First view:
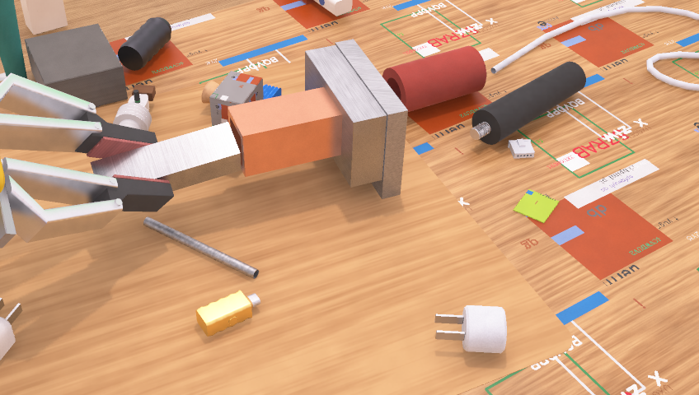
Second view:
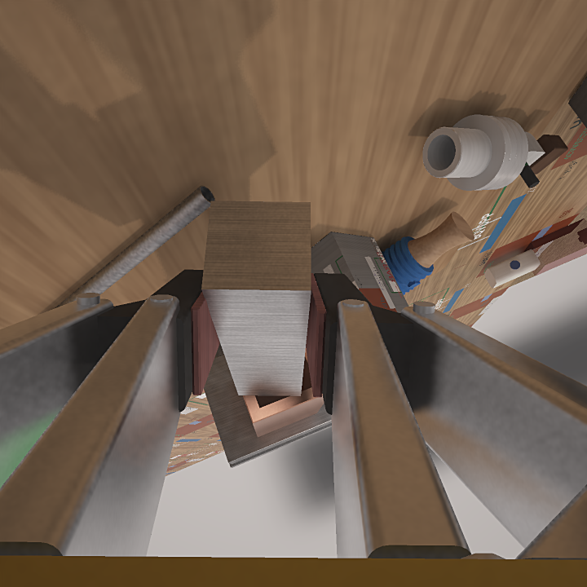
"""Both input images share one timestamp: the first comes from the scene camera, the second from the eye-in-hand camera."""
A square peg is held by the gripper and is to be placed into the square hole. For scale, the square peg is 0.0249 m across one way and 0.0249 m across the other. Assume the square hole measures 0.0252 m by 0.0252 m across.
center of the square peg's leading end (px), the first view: [234, 146]
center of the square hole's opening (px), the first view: [236, 141]
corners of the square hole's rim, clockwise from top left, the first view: [229, 116], [240, 137], [242, 167], [231, 145]
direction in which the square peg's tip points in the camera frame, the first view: [0.93, -0.30, 0.22]
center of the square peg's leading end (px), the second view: [270, 365]
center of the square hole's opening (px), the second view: [277, 368]
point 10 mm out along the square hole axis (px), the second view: [277, 362]
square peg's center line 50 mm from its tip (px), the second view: [265, 316]
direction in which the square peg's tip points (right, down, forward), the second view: [-0.01, 0.45, 0.89]
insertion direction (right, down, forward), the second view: [-0.04, 0.36, 0.93]
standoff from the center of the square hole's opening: 1.8 mm
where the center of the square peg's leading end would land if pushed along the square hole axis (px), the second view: [270, 366]
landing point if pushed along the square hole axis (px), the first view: [237, 145]

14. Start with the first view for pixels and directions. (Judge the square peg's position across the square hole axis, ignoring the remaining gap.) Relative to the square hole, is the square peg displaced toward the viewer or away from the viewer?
Toward the viewer

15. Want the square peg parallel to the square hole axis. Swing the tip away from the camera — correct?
yes

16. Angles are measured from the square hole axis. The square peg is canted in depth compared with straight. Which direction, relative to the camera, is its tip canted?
Toward the camera

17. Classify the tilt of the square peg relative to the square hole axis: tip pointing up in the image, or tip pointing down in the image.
up

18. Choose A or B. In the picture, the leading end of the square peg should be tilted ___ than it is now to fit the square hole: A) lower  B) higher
A

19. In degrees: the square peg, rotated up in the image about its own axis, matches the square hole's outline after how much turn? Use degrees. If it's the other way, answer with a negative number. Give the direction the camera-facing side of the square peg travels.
22
